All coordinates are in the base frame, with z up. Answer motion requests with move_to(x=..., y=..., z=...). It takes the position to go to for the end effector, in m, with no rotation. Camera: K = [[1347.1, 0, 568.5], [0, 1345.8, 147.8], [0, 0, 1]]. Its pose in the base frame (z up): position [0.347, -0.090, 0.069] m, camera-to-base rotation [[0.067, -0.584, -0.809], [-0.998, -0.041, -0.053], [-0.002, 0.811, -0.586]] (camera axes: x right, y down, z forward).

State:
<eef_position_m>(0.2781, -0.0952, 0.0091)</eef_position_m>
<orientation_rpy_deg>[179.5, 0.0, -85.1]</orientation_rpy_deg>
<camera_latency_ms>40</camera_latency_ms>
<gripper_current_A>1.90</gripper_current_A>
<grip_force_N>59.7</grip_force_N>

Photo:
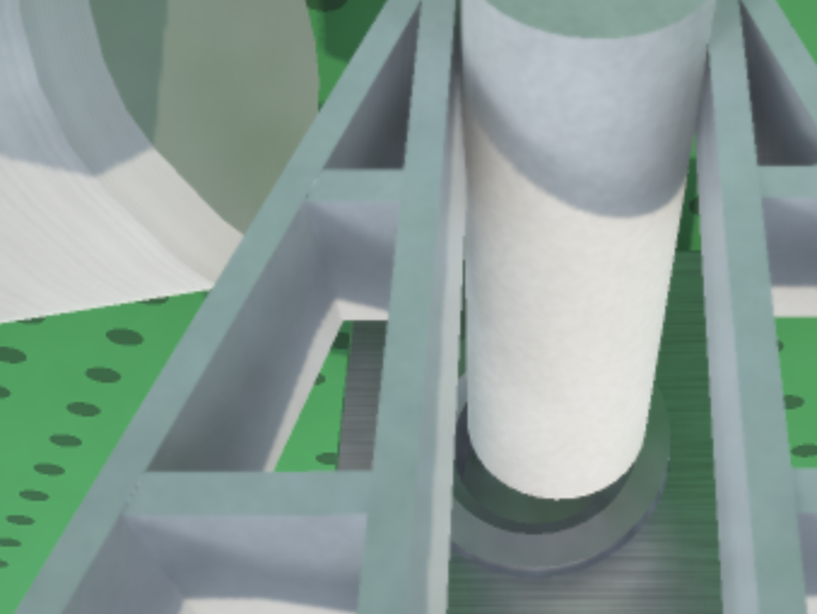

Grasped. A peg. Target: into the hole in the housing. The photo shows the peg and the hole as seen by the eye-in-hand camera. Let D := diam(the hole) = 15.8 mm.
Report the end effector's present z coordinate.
0.0091 m
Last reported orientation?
[179.5, 0.0, -85.1]
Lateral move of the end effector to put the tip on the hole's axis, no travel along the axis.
move_to(x=0.2779, y=-0.0931, z=0.0068)
